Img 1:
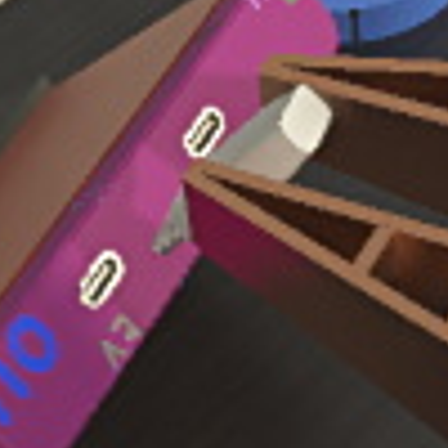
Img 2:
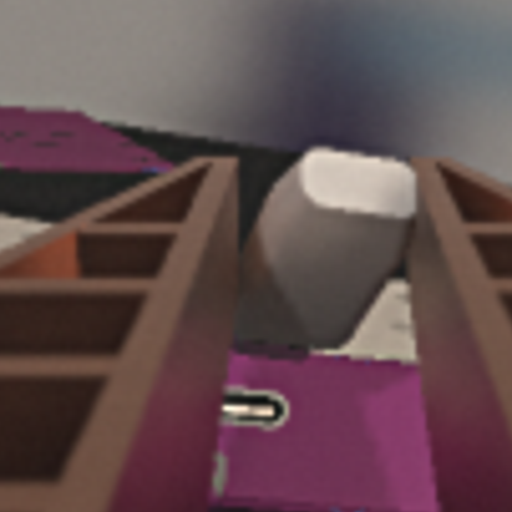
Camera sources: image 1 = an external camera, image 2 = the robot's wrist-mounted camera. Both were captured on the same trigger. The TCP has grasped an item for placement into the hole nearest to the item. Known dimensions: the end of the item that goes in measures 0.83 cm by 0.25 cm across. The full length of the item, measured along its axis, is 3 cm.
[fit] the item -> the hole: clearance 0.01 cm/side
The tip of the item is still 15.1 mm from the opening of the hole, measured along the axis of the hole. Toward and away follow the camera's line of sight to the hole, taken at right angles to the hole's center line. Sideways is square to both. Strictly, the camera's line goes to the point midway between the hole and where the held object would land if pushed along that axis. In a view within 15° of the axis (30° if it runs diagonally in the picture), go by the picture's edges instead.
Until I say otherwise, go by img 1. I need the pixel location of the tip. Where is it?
[166, 235]
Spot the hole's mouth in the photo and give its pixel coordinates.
[101, 279]
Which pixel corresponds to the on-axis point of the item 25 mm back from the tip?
[283, 137]
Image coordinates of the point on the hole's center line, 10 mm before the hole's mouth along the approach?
[145, 255]
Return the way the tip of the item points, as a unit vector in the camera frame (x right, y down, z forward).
[-0.57, 0.41, 0.71]
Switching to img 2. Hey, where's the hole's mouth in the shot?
[243, 407]
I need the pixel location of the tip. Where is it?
[268, 348]
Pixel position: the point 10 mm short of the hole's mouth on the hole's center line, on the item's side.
[255, 374]
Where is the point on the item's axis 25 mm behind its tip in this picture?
[344, 212]
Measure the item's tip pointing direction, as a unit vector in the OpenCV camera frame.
[-0.29, 0.65, 0.70]
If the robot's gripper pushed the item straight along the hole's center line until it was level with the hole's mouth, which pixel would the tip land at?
[250, 399]
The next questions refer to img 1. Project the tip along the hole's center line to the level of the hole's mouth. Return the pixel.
[98, 271]
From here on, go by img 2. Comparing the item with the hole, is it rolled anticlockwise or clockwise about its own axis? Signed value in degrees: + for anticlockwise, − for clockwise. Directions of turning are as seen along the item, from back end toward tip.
+2
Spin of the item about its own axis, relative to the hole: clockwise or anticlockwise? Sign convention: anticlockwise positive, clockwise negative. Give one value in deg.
+2
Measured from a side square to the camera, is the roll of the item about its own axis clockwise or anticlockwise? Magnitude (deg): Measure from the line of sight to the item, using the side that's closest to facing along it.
anticlockwise, 26°
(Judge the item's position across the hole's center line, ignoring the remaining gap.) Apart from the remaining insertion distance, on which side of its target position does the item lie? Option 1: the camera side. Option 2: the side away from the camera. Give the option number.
2
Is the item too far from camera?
Yes
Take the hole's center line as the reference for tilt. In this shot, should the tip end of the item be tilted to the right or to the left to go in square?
It should be tilted to the right.
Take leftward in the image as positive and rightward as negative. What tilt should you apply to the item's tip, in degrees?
-5°
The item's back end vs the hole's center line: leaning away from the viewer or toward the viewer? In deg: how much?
away, 8°
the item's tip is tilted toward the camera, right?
yes
